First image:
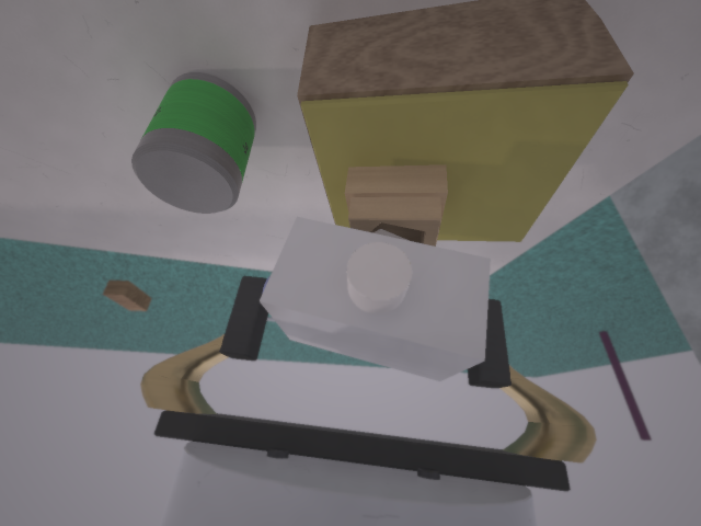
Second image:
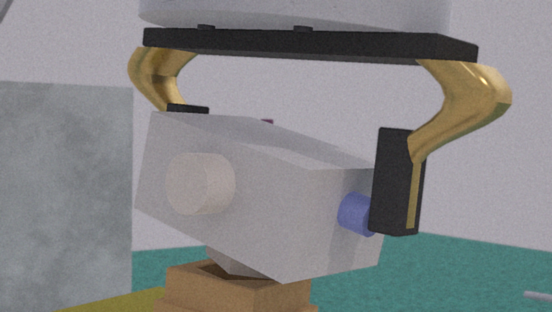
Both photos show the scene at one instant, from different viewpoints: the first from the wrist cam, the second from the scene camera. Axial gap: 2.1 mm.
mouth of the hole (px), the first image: [393, 243]
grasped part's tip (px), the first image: [388, 248]
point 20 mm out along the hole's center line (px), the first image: [391, 293]
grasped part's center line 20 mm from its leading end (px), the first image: [376, 297]
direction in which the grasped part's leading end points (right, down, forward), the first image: [0.26, -0.85, 0.45]
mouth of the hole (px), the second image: [240, 270]
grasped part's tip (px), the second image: [247, 264]
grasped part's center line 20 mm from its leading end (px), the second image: [262, 198]
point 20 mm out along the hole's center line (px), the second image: [246, 201]
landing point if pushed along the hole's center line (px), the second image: [247, 271]
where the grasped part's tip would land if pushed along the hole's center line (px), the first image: [388, 244]
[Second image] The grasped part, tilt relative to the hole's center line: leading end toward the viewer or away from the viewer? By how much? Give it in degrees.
6° away
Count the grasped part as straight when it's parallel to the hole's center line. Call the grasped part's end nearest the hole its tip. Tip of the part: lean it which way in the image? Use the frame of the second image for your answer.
Right
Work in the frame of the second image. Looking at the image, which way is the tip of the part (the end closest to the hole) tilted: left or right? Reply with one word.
left
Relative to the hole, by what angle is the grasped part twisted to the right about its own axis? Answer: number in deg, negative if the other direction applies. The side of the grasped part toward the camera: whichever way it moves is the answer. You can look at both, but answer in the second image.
-7
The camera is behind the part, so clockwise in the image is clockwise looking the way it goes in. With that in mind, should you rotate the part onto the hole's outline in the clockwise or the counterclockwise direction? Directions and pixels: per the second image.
Rotate it in the counterclockwise direction.
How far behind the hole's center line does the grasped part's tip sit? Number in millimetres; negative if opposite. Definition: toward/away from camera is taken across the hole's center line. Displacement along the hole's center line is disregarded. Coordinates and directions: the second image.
-1
